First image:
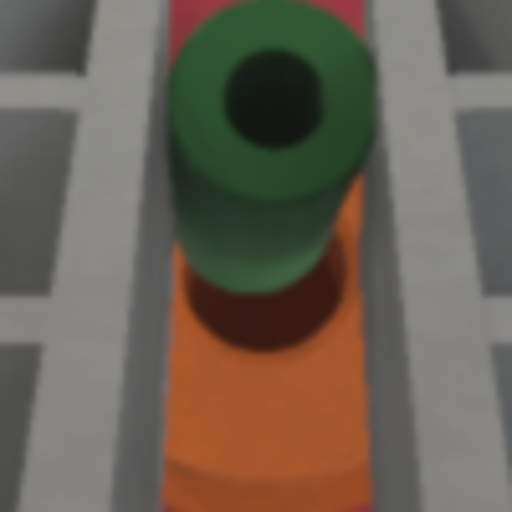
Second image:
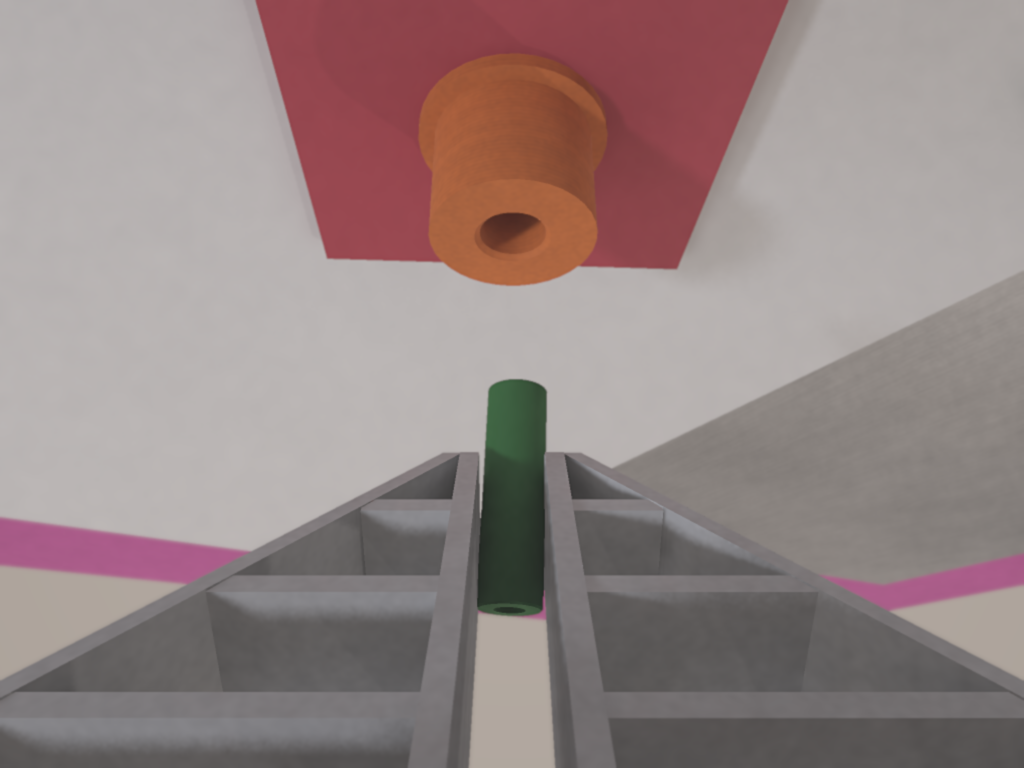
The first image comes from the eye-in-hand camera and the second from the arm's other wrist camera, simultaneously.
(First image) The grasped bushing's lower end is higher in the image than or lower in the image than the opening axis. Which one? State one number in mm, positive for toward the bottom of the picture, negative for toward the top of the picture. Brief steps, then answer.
Leading end at (250, 211), opening at (263, 269)
Gap along the axis ≈ 20.5 mm
Pushed straight in, it lands at (253, 278)
Its miss has a component of 9.2 px toward the bottom of the picture
Scale that way ≈ 21.25 px/mm
Offset = 9.2 / 21.25 = 0.4 mm
=> 0.4
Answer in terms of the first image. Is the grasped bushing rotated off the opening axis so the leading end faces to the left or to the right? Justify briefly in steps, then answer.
Leading end at (250, 211)
20 mm back along its center line: (271, 112)
If it were straight, that would be at (246, 107)
The difference has a component of 25.5 px to the right
At about 34.36 px/mm, that's 25.5 / 34.36 = 0.7 mm
Its rear end leans asin(0.7 / 20) = 2° that way, so its leading end points to the left
=> Left
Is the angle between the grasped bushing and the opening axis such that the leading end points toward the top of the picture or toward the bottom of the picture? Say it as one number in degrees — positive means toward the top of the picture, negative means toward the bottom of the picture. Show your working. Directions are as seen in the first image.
Leading end at (250, 211)
20 mm back along its center line: (271, 112)
If it were straight, that would be at (246, 107)
The difference has a component of 4.9 px toward the bottom of the picture
At about 33.54 px/mm, that's 4.9 / 33.54 = 0.1 mm
Its rear end leans asin(0.1 / 20) = 0° that way
=> 0
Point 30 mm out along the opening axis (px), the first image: (262, 156)
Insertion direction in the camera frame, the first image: [0.00, 0.36, 0.93]
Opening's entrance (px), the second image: (513, 237)
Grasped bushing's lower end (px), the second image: (517, 392)
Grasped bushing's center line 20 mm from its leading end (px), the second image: (510, 587)
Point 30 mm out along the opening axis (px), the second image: (513, 480)
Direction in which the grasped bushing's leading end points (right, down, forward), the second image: [0.04, -0.89, 0.46]
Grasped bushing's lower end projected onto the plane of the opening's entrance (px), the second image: (517, 235)
